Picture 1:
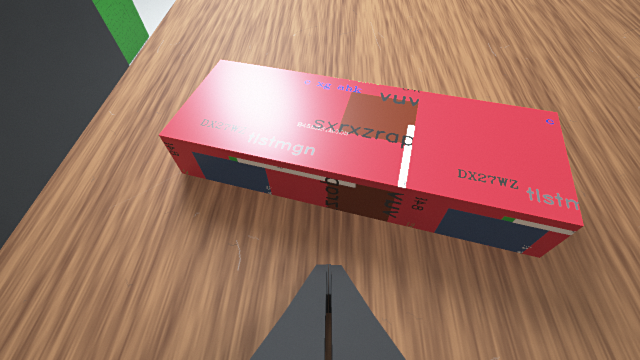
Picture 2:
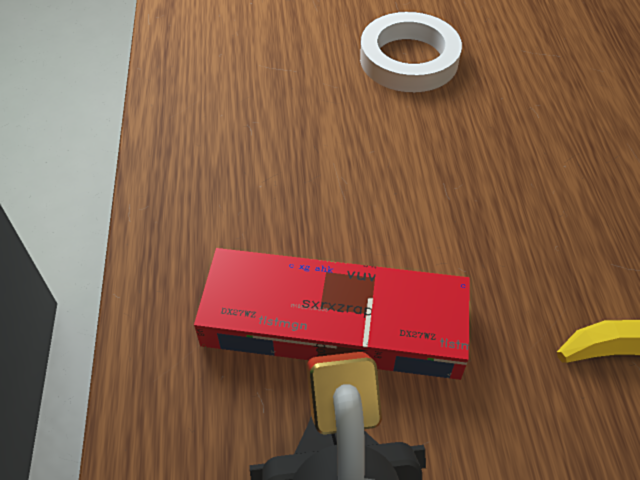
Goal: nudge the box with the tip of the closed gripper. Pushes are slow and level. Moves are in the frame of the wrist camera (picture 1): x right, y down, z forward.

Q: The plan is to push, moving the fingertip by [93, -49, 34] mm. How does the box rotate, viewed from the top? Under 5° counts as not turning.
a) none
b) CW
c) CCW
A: c
